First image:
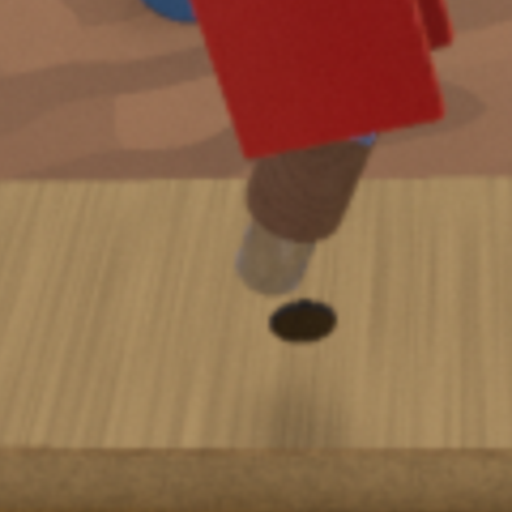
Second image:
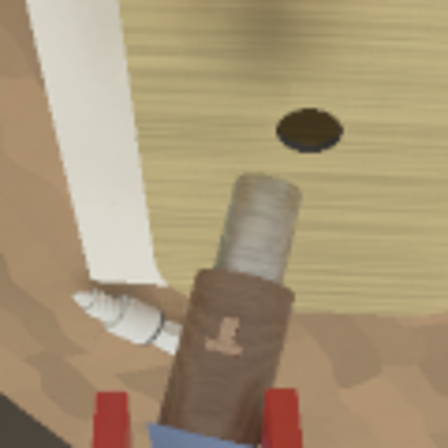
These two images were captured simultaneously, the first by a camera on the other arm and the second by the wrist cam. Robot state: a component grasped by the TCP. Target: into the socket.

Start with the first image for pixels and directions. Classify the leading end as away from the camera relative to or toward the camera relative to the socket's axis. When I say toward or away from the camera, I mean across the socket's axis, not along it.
Toward

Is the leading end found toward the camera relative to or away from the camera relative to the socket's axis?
Toward

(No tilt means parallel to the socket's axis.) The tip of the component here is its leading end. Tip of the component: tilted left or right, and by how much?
Left by 18°

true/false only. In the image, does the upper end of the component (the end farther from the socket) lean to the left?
false

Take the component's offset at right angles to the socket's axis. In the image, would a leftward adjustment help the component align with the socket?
No

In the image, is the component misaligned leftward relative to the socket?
Yes

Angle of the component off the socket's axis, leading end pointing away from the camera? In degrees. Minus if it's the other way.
13

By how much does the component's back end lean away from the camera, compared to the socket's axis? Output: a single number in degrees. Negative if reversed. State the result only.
-13
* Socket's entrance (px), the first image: (302, 321)
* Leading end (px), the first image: (268, 270)
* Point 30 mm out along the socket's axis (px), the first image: (287, 132)
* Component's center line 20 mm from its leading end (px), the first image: (309, 164)
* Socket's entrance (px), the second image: (309, 131)
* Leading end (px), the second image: (269, 186)
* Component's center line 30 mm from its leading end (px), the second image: (211, 420)
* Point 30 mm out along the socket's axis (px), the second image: (302, 323)
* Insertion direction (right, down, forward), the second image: [0.10, -0.76, 0.64]
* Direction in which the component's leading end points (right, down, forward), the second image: [0.25, -0.91, 0.33]
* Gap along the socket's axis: 12.4 mm
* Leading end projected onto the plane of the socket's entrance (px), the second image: (273, 113)
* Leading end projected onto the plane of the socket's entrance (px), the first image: (275, 345)

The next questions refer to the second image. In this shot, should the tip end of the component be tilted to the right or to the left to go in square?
It should be tilted to the left.

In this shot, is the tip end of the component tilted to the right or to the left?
It's tilted to the right.

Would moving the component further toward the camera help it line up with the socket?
No
